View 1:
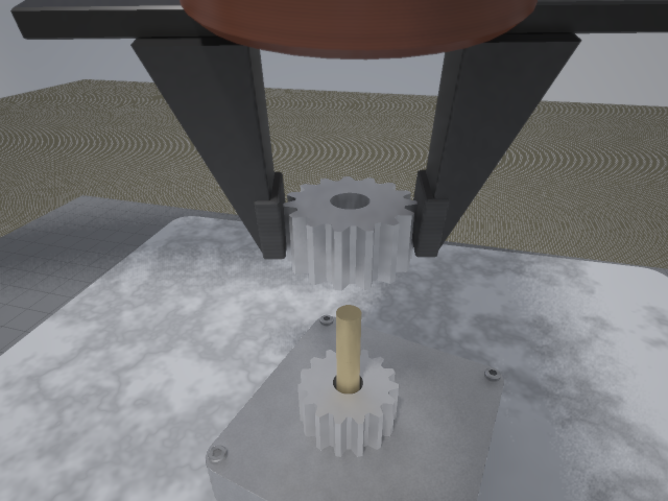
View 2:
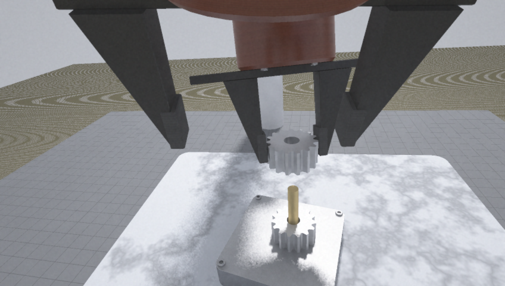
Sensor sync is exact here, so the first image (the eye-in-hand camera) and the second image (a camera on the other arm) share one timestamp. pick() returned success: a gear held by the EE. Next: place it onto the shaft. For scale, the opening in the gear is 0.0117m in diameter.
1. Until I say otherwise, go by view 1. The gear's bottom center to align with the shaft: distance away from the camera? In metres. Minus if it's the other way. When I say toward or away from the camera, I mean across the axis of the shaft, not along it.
0.0024

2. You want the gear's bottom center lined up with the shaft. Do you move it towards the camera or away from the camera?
away

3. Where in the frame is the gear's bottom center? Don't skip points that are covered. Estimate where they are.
(349, 254)

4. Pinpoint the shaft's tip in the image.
(348, 312)

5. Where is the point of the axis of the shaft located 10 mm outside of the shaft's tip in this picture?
(348, 289)

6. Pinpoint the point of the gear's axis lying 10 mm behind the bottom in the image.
(349, 226)

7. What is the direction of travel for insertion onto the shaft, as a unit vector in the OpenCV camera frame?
[0.01, 0.86, 0.51]

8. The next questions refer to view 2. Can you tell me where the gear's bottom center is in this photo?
(292, 161)

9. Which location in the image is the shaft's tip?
(292, 188)

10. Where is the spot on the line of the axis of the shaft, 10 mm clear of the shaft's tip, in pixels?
(292, 178)

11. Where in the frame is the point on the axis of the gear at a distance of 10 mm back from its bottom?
(291, 149)

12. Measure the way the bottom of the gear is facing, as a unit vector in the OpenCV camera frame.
[0.08, 0.88, 0.48]

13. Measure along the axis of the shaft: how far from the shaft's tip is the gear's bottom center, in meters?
0.0249 m

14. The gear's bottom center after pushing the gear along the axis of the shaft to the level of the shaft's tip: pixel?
(292, 186)

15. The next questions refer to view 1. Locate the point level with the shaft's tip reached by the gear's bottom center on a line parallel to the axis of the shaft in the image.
(348, 317)

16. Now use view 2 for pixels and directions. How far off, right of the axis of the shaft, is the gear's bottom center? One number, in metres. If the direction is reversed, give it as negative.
-0.0005
